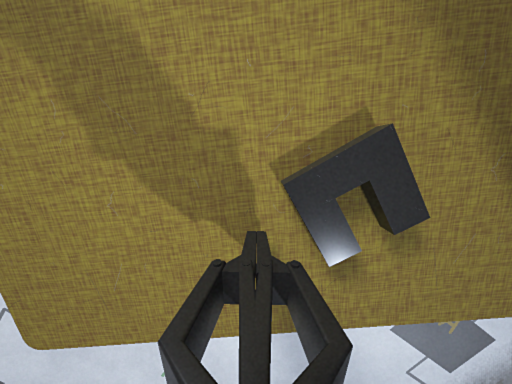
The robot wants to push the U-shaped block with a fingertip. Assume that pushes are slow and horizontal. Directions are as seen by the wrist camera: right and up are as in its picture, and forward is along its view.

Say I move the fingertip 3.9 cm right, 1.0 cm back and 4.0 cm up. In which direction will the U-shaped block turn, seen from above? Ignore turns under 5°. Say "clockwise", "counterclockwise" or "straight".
clockwise

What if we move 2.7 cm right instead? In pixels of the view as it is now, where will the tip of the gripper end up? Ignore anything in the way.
[292, 244]

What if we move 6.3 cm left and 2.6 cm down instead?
[170, 279]
